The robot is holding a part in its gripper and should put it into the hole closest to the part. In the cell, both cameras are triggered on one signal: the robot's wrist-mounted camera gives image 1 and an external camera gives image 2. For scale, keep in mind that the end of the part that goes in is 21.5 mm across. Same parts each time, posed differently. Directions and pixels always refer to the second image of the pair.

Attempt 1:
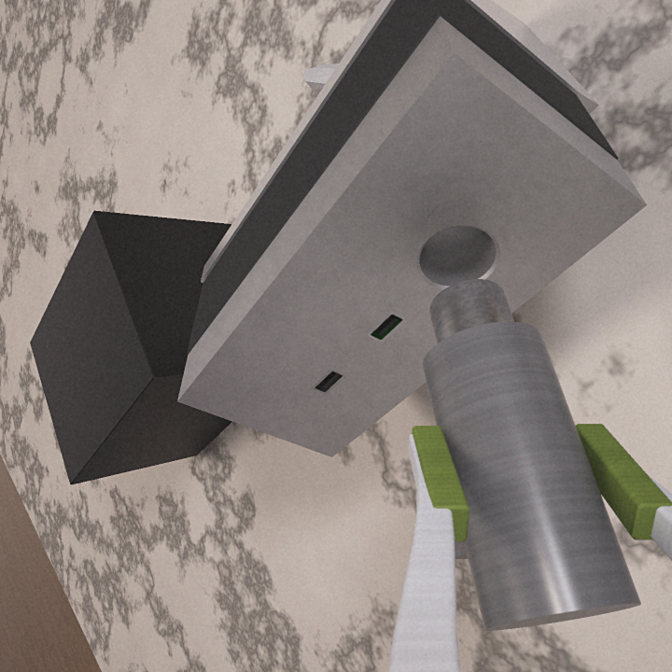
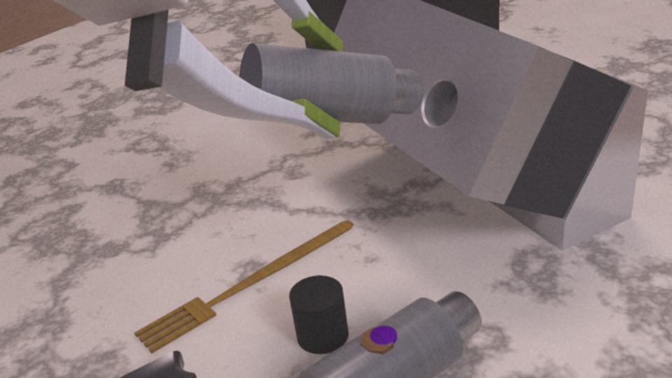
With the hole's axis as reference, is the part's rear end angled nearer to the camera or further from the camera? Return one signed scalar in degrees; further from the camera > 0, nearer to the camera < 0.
8
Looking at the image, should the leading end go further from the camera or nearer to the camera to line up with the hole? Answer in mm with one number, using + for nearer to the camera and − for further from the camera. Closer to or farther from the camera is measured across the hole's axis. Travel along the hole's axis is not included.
0.0

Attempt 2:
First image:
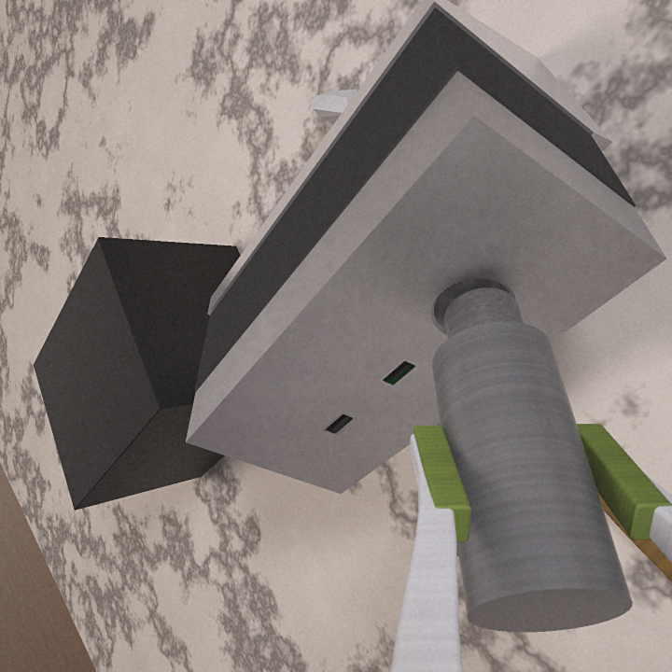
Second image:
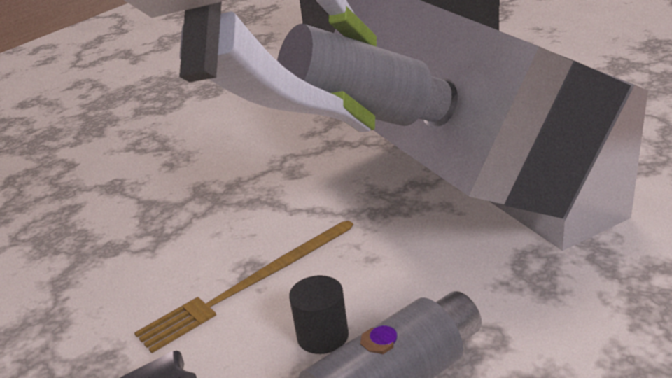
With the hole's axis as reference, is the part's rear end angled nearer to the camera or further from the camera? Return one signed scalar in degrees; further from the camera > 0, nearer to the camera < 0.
3
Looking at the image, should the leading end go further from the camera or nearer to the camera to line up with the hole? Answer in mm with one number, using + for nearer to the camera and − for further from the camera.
-3.3

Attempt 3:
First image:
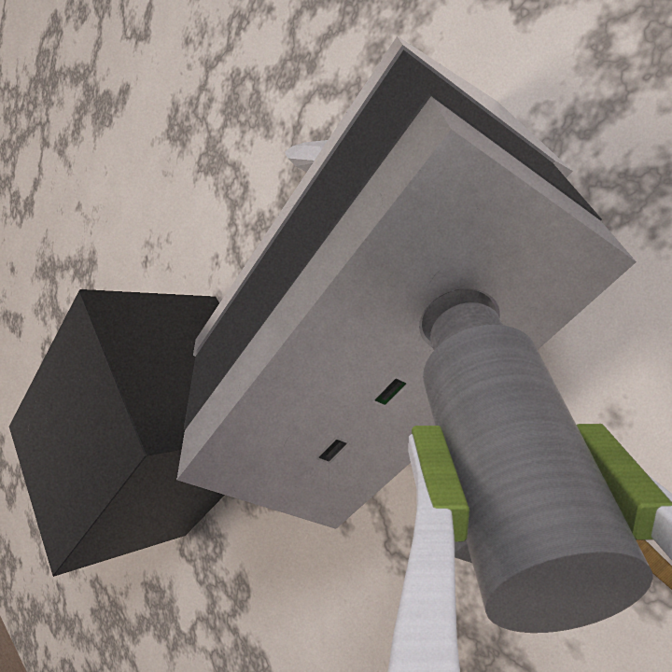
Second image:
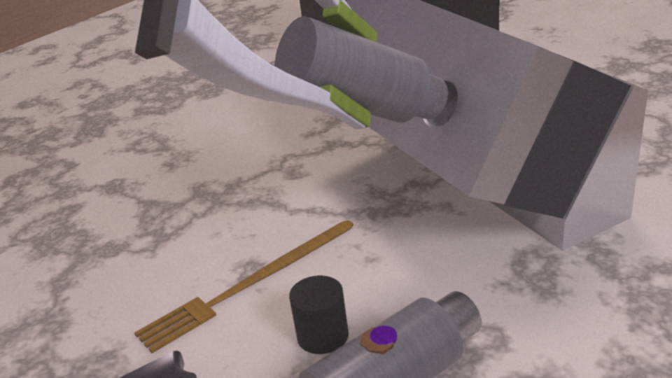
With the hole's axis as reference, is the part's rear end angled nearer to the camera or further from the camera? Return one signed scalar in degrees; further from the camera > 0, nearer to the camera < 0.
0
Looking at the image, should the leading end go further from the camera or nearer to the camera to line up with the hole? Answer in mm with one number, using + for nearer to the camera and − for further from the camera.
-1.8

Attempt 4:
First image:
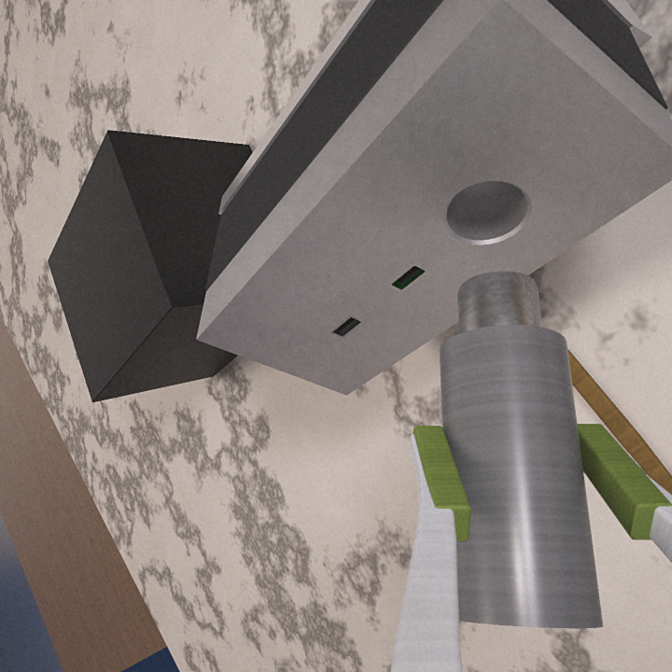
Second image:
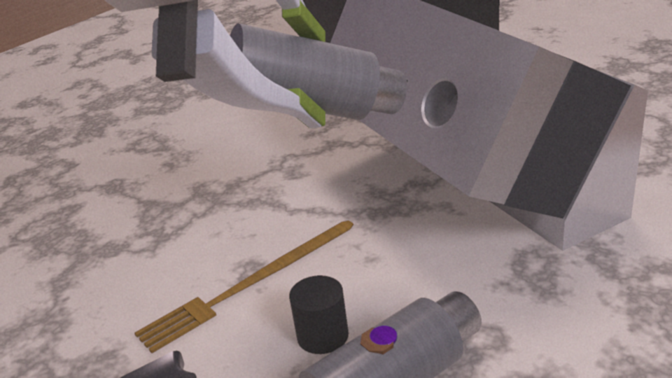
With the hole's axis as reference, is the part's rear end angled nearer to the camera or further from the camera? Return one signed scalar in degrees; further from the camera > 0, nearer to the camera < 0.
11
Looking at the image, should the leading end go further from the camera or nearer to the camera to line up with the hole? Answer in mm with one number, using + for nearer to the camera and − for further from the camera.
2.4
